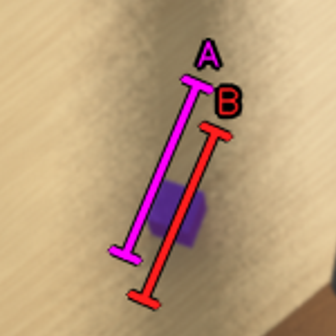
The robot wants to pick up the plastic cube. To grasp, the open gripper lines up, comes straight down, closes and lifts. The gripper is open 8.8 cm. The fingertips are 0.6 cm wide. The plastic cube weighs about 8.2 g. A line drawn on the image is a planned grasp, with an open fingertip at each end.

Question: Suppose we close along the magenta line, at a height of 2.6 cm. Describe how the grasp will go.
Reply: The fingers miss it, and close on air.
